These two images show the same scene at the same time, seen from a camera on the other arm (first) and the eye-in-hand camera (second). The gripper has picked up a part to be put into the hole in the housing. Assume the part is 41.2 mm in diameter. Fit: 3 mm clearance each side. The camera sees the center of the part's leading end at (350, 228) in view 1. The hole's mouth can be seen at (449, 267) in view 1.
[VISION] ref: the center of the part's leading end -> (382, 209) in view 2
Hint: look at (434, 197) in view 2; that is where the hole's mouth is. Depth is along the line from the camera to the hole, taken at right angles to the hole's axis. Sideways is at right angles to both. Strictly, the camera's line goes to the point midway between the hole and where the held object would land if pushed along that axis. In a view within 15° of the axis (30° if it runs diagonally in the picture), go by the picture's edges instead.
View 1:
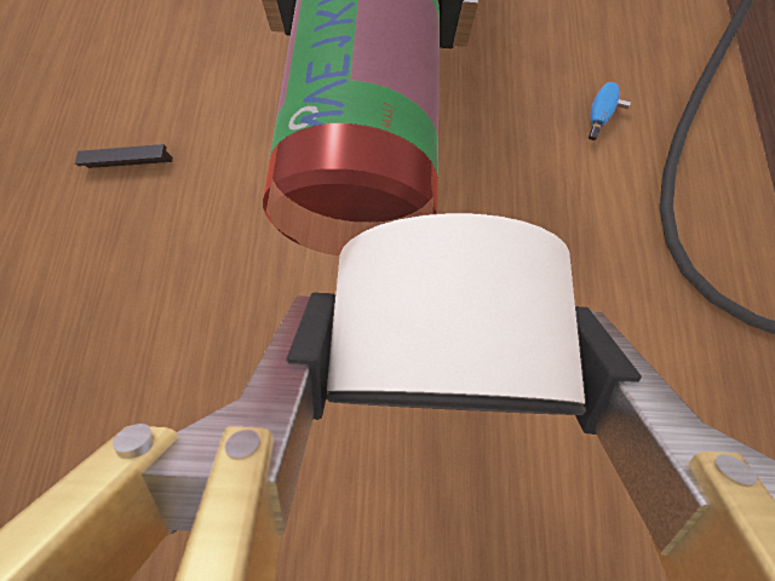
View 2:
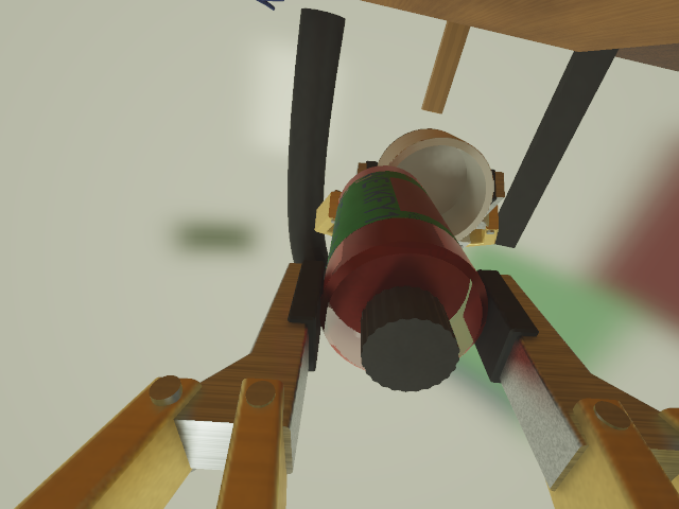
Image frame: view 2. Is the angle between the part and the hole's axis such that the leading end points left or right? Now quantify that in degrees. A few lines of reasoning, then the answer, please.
Leading end at (382, 209)
50 mm back along its center line: (391, 258)
If it were straight, that would be at (391, 258)
The difference has a component of 0.0 px right
At about 3.02 px/mm, that's 0.0 / 3.02 = 0.0 mm
Its tail end leans asin(0.0 / 50) = 0° that way
Answer: 0 deg
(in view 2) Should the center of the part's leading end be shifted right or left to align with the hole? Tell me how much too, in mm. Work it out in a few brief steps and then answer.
Leading end at (382, 209), hole at (434, 197)
Gap along the axis ≈ 6.4 mm
Pushed straight in, it lands at (381, 205)
Its miss has a component of 52.2 px left
Scale that way ≈ 2.15 px/mm
Offset = 52.2 / 2.15 = 24.3 mm
Answer: Right, 24.3 mm
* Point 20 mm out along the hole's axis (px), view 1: (449, 196)
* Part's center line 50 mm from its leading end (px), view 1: (364, 66)
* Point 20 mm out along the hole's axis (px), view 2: (444, 211)
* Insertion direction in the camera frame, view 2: [0.05, -0.45, 0.89]
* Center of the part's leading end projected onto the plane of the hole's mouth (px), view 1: (348, 252)
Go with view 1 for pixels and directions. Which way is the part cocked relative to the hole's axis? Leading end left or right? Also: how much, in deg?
0 deg
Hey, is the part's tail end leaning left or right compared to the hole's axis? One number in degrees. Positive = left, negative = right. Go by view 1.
0
